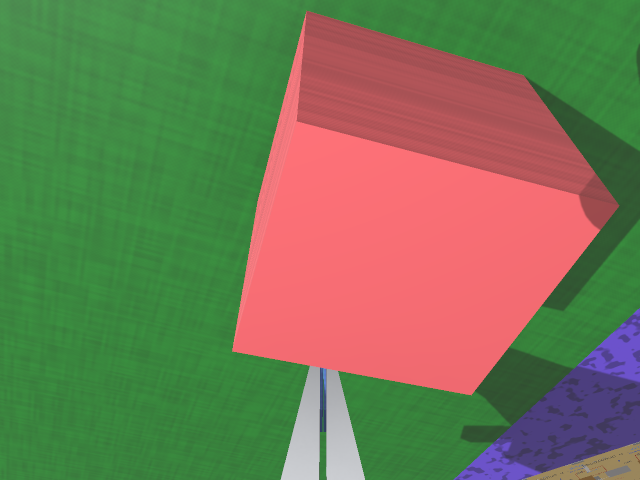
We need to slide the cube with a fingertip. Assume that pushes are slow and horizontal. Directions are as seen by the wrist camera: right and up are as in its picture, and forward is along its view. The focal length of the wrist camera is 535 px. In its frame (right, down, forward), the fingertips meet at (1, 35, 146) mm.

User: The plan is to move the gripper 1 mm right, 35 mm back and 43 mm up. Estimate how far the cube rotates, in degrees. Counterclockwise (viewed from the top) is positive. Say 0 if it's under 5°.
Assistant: -25

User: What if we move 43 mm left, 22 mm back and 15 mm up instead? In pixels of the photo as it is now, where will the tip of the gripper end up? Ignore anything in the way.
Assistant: (140, 324)

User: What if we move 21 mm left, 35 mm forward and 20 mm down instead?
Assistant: (262, 402)

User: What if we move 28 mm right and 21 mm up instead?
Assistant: (425, 291)

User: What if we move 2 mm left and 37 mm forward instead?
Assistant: (317, 341)
